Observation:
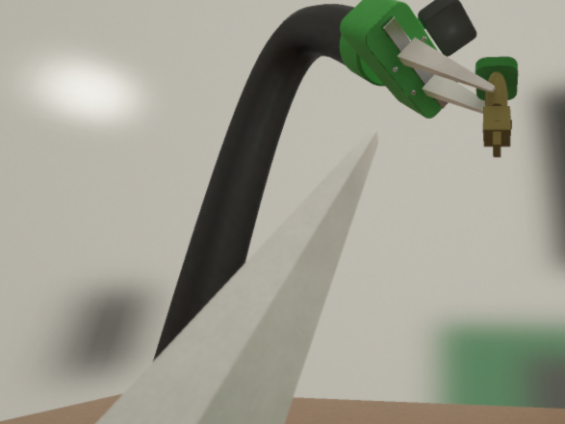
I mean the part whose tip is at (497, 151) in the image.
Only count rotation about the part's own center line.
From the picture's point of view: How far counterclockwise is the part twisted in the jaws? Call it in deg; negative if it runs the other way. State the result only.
-19
